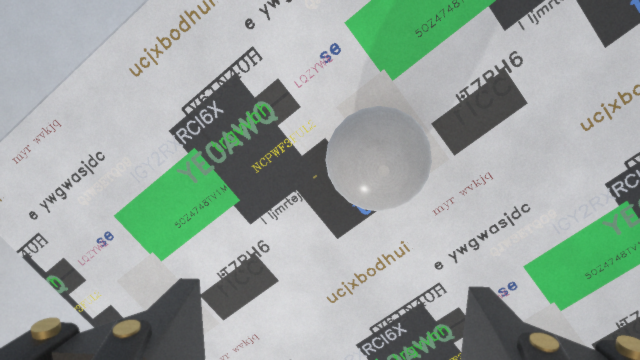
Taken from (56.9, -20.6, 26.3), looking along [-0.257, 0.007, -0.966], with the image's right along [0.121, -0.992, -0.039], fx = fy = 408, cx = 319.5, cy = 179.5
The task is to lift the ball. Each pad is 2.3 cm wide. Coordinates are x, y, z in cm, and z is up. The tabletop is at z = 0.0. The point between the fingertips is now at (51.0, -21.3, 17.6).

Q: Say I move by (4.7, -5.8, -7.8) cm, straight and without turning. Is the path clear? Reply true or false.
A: true

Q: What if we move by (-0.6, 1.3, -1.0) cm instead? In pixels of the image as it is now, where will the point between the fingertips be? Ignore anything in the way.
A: (282, 314)

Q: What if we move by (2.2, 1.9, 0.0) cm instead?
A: (260, 231)

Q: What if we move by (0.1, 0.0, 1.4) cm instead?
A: (331, 357)
